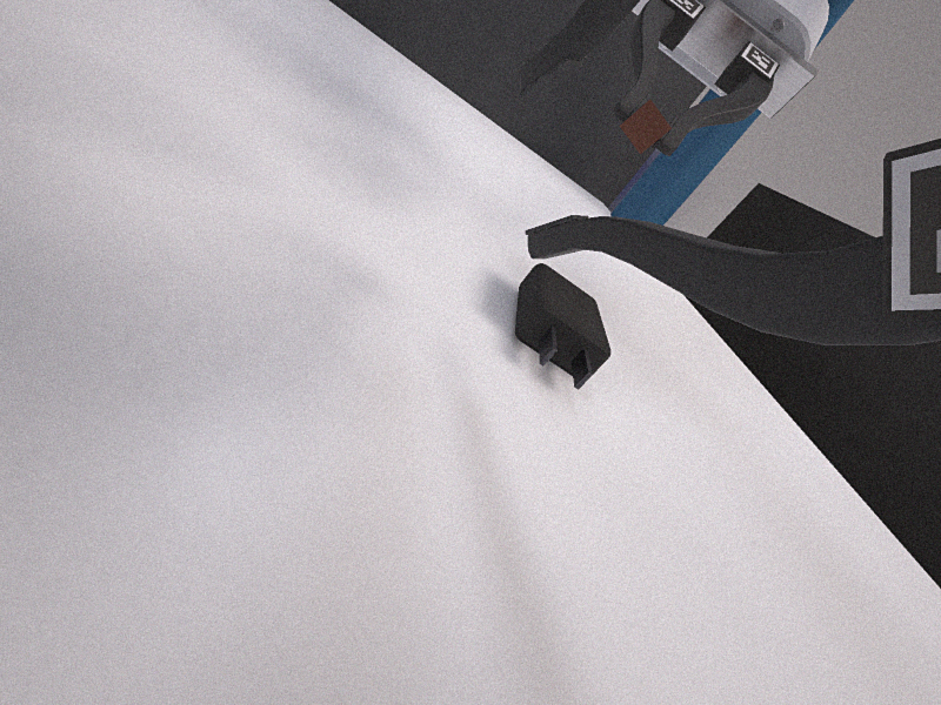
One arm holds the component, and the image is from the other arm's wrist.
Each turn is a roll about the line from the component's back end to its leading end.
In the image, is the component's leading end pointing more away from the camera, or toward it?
Toward
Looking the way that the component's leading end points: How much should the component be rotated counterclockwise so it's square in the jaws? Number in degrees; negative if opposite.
-14
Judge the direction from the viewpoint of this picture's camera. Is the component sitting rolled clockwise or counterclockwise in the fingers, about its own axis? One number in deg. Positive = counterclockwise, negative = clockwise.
-14
